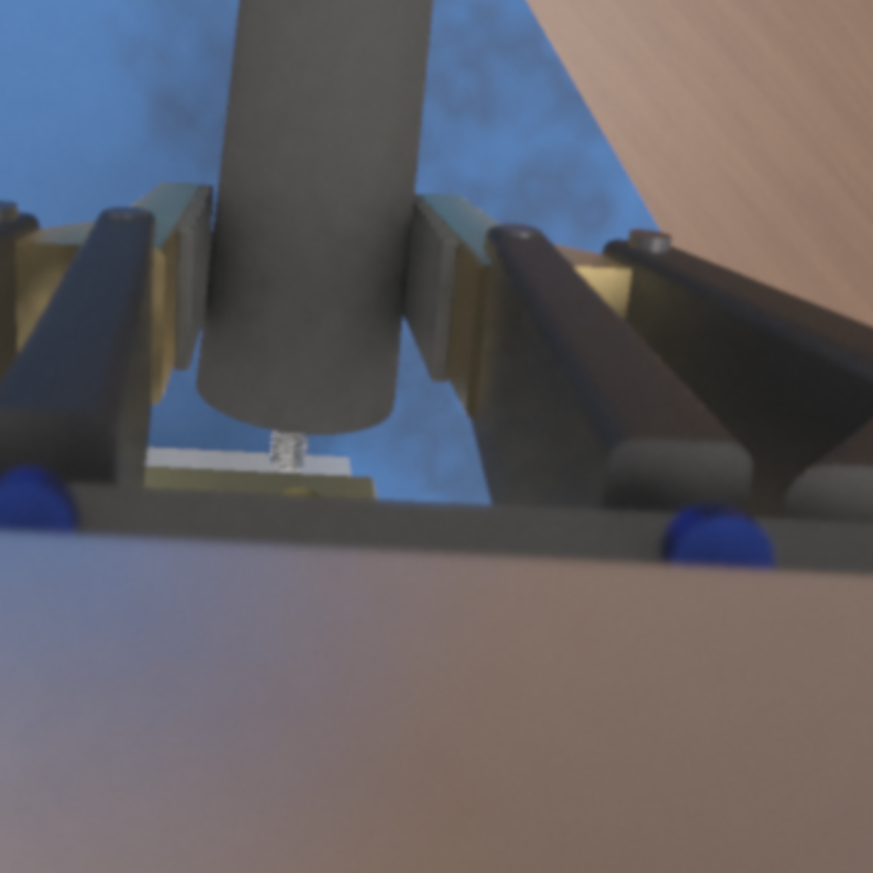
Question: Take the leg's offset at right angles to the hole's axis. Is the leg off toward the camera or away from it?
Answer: away

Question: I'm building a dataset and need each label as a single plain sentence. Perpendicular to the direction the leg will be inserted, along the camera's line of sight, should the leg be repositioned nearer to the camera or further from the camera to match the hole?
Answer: It should be repositioned nearer to the camera.

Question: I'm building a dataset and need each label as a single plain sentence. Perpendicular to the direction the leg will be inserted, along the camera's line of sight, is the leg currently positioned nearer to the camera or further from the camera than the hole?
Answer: It is positioned further from the camera.

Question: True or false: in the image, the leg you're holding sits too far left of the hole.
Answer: True

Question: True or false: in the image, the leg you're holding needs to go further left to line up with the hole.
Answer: False

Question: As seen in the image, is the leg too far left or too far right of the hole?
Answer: Too far left

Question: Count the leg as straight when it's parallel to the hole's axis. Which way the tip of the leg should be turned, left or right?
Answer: It should be turned to the right.
